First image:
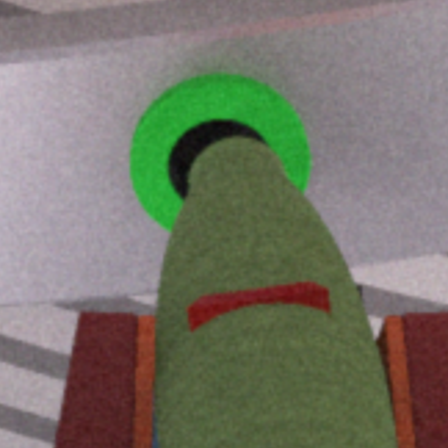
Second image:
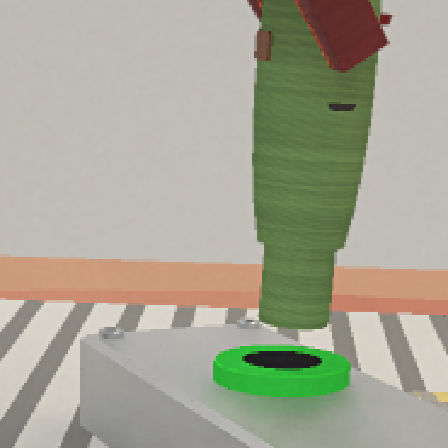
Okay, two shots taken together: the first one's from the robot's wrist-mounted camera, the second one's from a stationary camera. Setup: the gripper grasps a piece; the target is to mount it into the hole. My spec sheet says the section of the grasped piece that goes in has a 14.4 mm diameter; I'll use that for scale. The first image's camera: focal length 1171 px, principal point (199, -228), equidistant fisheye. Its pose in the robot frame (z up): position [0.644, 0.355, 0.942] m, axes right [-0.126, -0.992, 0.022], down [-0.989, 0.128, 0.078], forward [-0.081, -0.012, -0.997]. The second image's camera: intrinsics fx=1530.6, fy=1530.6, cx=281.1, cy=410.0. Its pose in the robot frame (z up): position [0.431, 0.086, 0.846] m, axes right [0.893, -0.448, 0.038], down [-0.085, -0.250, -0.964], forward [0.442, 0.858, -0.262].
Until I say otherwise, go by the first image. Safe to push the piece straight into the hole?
No. Swing the piece's rear end 3° away from the viewer, pivoting on its tip. Shift the piece 2.3 mm to the left and 1.1 mm away from the viewer. Then guide it straight in.
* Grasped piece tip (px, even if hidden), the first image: (237, 180)
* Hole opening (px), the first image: (220, 167)
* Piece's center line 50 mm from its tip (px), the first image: (262, 345)
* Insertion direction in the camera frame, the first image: [-0.02, -0.08, 1.00]
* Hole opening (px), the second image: (282, 359)
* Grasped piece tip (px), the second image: (293, 322)
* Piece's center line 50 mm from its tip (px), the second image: (316, 70)
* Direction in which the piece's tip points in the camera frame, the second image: [-0.09, 0.97, 0.25]
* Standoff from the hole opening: 8.1 mm
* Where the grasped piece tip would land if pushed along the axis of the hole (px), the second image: (291, 361)
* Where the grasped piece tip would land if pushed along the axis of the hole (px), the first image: (234, 159)
